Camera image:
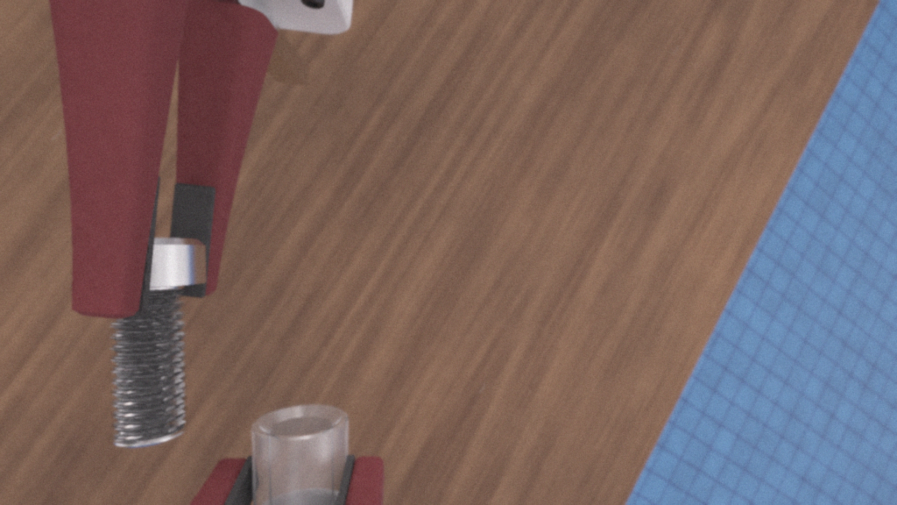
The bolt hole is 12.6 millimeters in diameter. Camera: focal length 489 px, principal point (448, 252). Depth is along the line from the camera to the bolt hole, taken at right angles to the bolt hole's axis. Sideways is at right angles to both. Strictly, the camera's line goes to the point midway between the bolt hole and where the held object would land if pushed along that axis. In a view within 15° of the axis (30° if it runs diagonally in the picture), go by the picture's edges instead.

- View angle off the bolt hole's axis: 70°
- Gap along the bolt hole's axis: 1.9 mm
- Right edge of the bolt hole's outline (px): (332, 414)
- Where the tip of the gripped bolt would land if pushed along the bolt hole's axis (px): (150, 446)
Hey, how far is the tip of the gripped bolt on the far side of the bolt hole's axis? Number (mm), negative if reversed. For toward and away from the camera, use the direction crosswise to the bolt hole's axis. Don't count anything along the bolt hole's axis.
-2.0
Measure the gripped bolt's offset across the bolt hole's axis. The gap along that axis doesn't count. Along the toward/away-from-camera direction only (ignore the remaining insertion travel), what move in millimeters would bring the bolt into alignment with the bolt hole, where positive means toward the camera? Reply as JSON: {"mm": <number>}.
{"mm": -2.0}
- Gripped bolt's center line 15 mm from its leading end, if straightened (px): (148, 352)
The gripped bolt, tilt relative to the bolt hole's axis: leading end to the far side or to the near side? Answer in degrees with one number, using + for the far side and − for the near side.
-2
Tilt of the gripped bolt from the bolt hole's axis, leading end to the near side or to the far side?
Near side
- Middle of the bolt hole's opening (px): (301, 419)
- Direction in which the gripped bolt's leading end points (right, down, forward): [0.02, 1.00, 0.00]
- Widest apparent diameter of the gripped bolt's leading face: 76 px
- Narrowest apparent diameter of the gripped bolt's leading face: 19 px
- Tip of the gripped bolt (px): (150, 435)
